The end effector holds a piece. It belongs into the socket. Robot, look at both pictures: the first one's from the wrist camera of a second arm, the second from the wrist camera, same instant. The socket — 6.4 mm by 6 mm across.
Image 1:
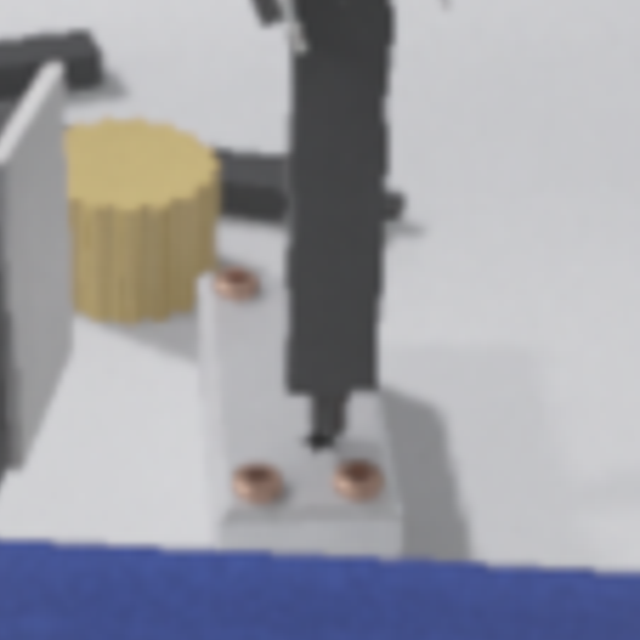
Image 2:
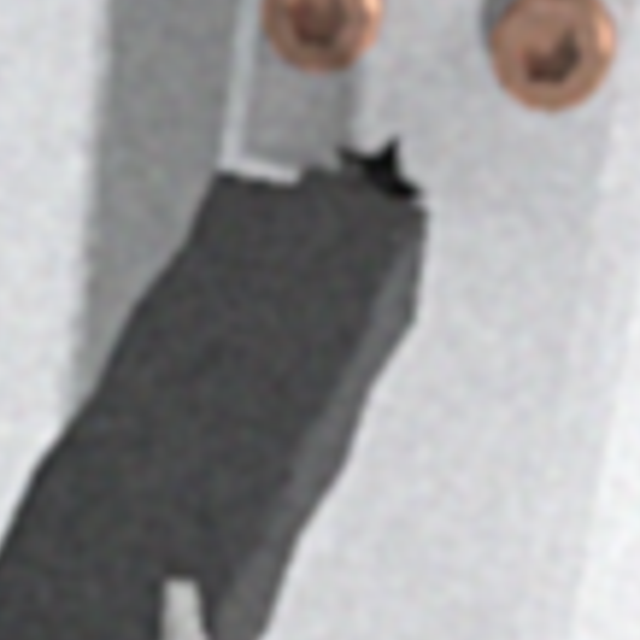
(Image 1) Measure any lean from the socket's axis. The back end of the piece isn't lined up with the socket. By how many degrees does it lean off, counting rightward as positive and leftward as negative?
-2°
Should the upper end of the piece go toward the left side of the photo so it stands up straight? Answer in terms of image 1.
No
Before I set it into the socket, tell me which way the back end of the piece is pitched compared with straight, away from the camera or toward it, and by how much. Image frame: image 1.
Away from the camera by 8°
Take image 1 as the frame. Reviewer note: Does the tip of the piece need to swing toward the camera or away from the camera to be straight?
The tip needs to swing 8° away from the camera.
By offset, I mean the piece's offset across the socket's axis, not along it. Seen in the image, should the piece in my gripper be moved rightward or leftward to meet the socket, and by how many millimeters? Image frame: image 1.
Leftward, 1.3 mm
